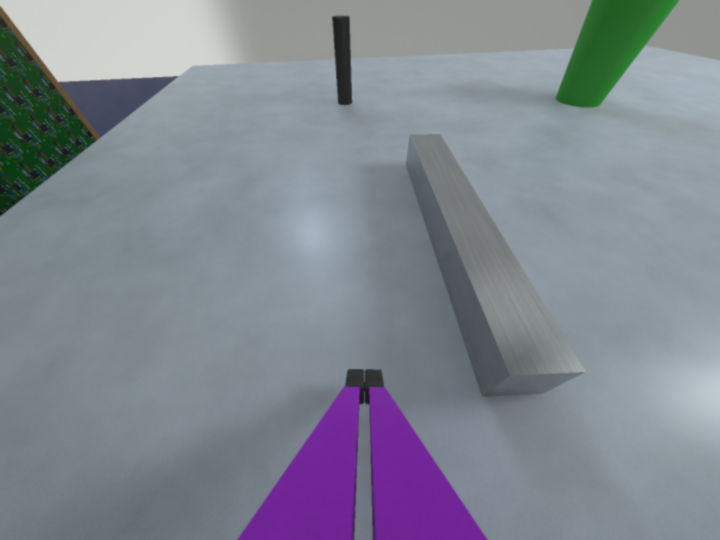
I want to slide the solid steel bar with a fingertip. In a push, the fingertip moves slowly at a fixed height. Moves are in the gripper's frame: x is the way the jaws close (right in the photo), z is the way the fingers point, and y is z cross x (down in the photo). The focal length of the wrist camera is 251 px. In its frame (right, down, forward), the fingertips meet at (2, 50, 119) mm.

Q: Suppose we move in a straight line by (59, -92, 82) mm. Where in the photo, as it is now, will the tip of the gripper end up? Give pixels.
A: (441, 215)

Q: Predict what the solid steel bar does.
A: It slides along with almost no turn.

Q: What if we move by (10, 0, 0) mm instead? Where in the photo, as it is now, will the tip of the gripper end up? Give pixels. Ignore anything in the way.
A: (386, 377)

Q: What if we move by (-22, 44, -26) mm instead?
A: (304, 523)
